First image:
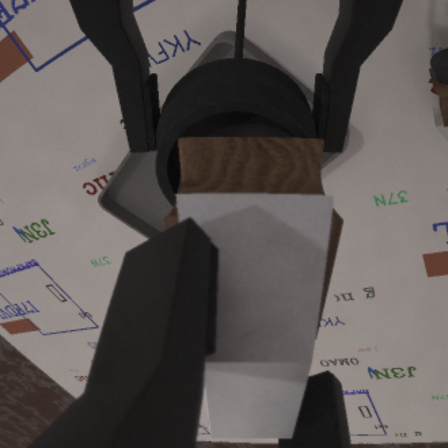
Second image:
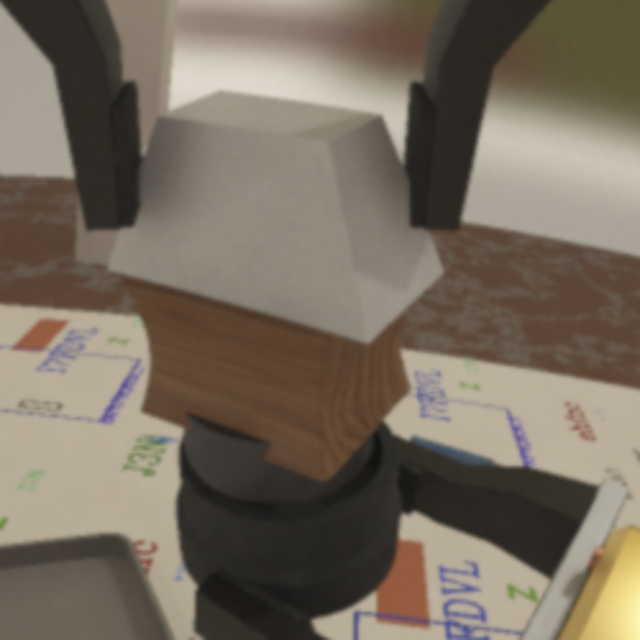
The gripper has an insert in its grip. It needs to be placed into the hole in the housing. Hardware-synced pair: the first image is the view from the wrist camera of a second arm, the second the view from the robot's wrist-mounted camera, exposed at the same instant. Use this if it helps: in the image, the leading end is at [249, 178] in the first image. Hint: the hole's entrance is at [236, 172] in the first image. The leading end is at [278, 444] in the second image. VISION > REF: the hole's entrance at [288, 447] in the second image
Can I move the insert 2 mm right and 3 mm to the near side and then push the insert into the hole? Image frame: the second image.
No. That move goes the wrong way. Shift the insert 2 mm right and 3 mm to the far side. Then guide it straight in.
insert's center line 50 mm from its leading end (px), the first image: [253, 366]
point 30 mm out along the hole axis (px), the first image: [236, 261]
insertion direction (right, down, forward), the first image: [0.00, -0.79, 0.61]
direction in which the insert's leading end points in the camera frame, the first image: [0.00, -0.81, 0.59]
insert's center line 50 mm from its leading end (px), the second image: [270, 162]
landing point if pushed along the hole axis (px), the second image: [278, 456]
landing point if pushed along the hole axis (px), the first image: [249, 172]
